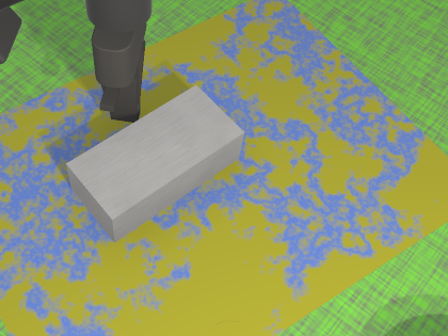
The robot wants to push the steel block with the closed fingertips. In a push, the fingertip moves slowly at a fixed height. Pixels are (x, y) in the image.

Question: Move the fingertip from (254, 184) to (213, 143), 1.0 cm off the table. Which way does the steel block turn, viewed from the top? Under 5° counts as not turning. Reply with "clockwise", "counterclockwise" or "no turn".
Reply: counterclockwise
